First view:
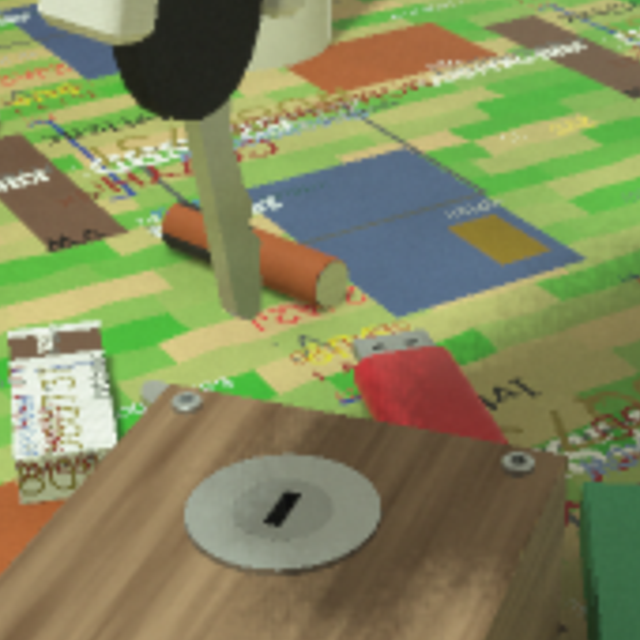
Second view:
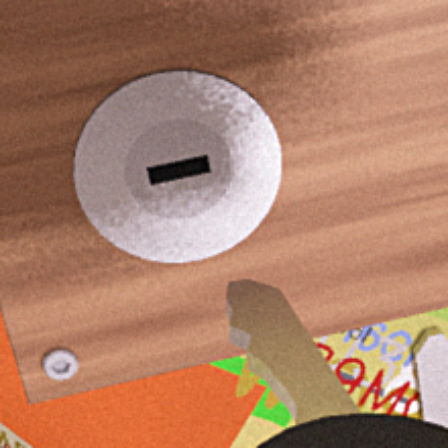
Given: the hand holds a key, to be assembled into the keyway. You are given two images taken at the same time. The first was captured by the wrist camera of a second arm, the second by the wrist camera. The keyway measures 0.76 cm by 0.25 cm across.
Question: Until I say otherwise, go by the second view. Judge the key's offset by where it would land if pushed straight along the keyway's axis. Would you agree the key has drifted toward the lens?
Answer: No
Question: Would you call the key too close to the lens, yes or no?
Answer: No
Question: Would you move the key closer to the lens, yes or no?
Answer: Yes
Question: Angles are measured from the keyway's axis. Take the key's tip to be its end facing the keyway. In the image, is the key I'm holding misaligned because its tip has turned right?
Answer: No
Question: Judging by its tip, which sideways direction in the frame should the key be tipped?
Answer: Right
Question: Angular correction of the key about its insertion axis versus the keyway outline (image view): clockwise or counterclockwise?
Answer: counterclockwise
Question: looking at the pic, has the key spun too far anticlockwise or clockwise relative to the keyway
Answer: clockwise
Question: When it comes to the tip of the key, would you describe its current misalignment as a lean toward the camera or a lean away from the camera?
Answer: Toward
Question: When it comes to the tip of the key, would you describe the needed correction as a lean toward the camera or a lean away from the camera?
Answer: Away
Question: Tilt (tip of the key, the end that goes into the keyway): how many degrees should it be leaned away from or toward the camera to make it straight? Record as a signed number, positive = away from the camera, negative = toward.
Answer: 3°
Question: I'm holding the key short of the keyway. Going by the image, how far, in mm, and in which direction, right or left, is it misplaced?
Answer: 3 mm, right
